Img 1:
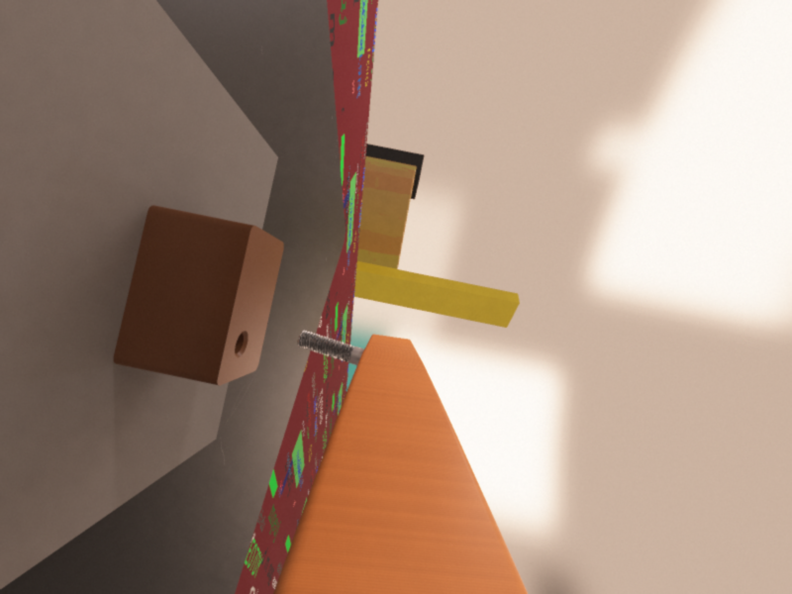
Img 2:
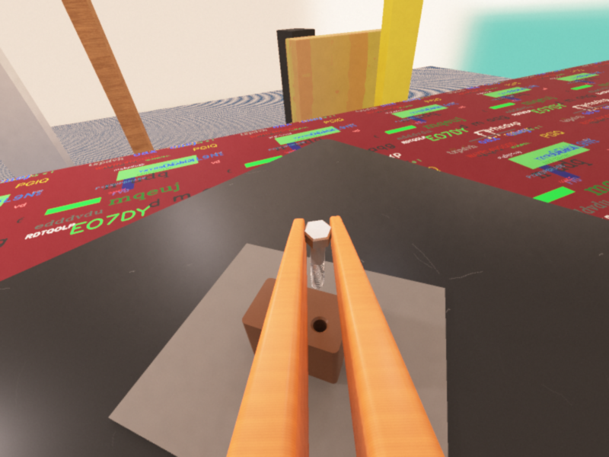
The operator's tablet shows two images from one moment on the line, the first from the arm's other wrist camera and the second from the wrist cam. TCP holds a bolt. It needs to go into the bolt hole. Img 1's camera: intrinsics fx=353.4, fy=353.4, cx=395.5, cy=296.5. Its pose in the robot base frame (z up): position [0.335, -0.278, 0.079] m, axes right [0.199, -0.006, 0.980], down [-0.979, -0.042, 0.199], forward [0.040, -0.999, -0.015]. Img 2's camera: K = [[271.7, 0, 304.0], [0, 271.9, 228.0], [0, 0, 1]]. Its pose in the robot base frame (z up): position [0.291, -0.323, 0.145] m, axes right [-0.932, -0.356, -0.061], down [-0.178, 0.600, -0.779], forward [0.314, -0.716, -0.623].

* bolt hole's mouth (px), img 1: (241, 344)
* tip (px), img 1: (301, 338)
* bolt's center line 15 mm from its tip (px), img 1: (342, 351)
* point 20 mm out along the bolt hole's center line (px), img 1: (304, 357)
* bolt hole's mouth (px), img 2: (319, 324)
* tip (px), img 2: (317, 283)
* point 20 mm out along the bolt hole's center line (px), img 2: (318, 297)
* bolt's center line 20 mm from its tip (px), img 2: (317, 257)
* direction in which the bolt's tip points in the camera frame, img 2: [0.03, 0.67, 0.74]
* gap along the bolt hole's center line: 15.3 mm
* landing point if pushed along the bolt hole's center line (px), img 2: (318, 304)
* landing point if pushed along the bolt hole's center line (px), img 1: (257, 329)
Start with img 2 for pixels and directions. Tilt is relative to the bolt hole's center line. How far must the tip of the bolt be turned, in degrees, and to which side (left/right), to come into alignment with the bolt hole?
2 degrees, right
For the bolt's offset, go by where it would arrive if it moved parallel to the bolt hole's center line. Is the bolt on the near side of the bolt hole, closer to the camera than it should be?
No
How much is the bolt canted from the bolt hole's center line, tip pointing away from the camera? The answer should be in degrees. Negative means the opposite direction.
9
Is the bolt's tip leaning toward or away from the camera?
It's leaning away from the camera.
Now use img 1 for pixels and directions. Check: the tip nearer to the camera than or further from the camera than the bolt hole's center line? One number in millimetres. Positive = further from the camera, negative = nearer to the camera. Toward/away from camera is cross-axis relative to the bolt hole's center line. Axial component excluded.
9.5
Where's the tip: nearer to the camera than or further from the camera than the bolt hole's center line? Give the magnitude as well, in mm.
further, 9.5 mm
